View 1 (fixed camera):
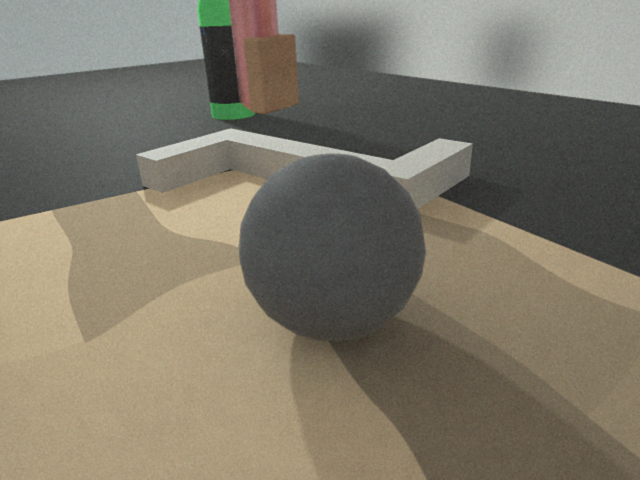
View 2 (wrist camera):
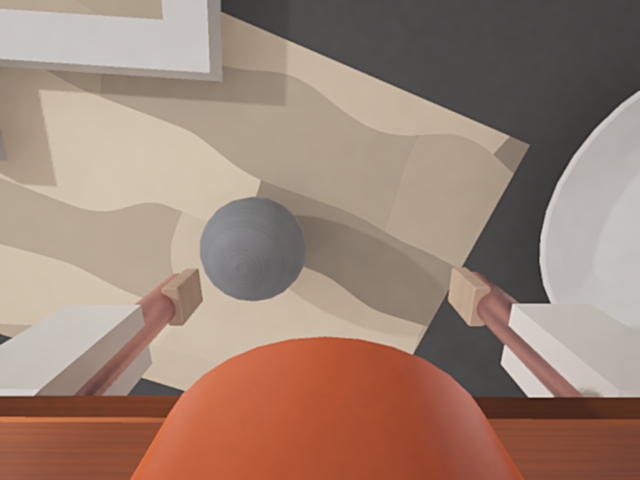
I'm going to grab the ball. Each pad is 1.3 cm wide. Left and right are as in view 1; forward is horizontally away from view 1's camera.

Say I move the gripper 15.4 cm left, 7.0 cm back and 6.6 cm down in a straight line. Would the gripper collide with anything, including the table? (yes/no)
no
